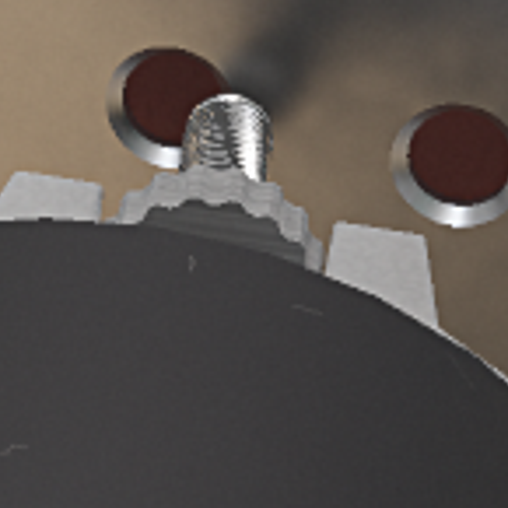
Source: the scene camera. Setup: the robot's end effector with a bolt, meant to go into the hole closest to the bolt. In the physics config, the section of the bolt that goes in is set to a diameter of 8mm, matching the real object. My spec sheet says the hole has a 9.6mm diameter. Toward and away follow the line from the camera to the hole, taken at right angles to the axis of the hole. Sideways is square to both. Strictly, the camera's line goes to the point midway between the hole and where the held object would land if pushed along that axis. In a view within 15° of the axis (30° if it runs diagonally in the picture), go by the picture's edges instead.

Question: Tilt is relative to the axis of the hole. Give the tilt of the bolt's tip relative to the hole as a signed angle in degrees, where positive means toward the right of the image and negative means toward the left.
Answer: -6.4°
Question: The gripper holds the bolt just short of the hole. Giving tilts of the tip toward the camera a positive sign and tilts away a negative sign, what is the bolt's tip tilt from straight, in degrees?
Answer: -6.2°
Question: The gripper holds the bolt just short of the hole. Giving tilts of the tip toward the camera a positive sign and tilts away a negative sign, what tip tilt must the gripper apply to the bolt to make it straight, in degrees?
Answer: +6.2°
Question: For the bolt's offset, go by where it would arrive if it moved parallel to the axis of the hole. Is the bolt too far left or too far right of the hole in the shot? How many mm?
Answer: Right, 5.8 mm
